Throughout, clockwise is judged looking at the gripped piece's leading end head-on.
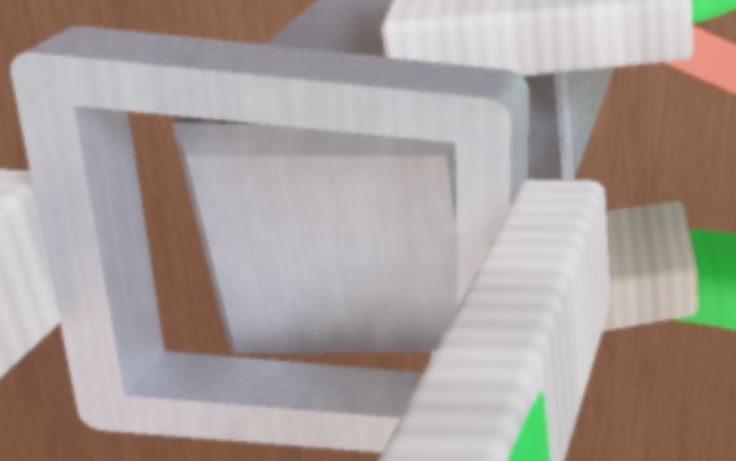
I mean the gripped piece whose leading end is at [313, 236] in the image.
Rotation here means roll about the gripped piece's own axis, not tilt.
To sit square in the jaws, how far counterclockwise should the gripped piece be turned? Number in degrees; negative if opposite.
-5
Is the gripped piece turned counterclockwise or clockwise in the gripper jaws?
Counterclockwise
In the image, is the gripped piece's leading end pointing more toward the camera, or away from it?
Away
